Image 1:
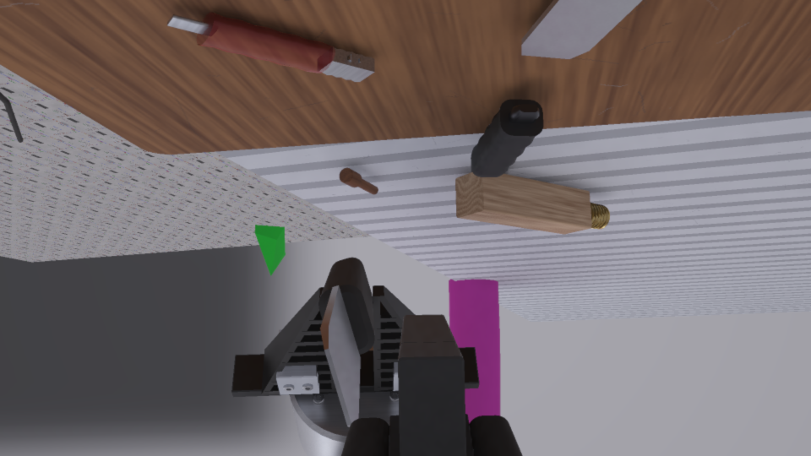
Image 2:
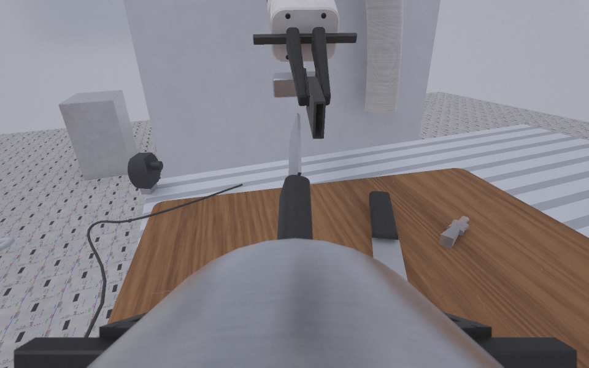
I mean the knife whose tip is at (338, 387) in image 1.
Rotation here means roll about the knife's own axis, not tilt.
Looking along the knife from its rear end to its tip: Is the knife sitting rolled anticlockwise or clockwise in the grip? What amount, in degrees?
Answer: 15° clockwise
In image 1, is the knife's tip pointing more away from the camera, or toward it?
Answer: Toward
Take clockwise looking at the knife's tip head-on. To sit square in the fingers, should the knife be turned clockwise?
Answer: Yes
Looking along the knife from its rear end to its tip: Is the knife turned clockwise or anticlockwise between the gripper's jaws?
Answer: Clockwise
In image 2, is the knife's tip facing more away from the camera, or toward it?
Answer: Away
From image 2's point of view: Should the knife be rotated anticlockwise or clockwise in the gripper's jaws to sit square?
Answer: Anticlockwise
